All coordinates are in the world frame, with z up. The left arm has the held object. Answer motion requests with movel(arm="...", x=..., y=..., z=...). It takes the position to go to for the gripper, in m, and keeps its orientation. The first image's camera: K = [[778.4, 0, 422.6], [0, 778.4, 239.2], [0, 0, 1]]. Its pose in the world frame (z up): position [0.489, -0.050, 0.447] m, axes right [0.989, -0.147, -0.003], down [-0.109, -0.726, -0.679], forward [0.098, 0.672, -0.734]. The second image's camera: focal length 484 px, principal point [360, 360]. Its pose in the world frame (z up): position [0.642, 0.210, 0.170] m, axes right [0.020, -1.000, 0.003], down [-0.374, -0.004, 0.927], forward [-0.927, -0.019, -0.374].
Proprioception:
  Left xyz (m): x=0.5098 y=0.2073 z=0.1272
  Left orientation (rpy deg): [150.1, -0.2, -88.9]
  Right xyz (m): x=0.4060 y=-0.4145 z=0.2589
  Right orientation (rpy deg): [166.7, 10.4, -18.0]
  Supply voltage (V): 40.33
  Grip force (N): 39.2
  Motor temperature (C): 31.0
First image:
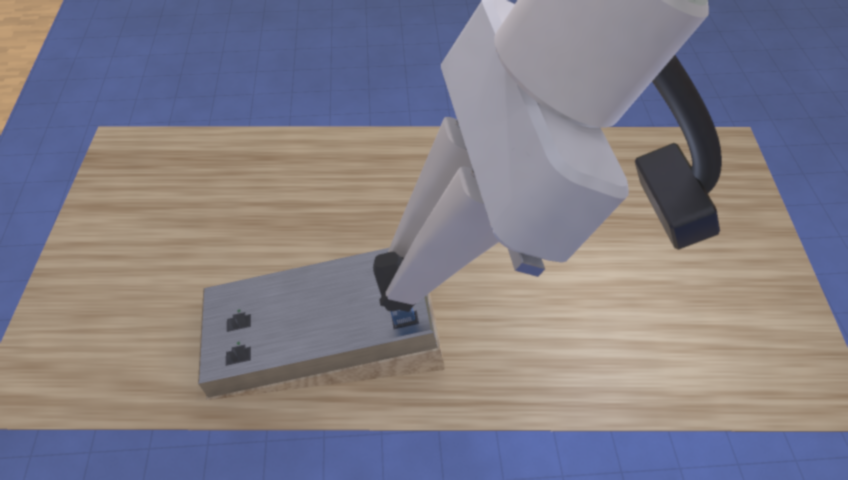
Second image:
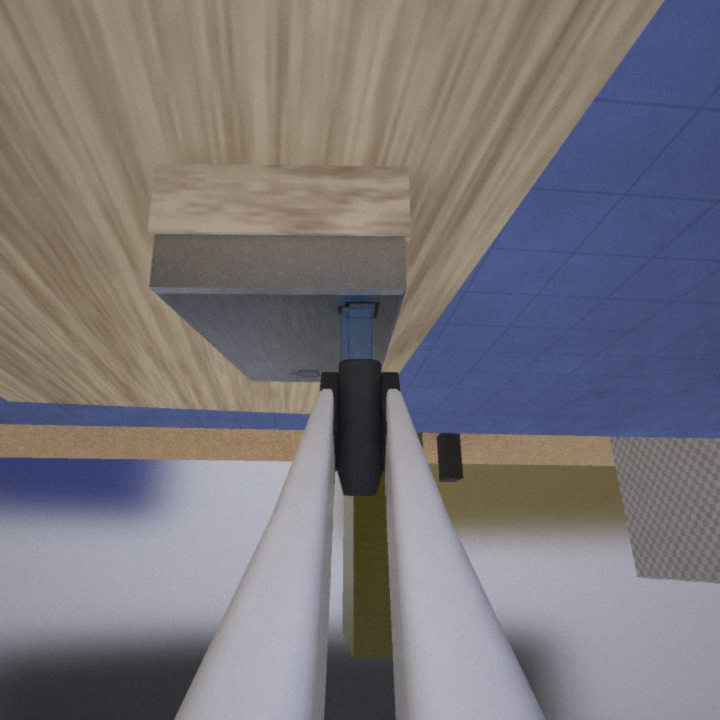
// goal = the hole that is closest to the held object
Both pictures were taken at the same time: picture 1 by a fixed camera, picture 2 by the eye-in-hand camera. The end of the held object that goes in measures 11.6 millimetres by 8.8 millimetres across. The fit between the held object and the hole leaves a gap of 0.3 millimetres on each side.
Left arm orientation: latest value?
[150.1, -0.2, -88.9]

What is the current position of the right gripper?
x=0.4060 y=-0.4145 z=0.2589

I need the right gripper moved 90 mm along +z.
movel(arm="right", x=0.4060, y=-0.4145, z=0.3489)
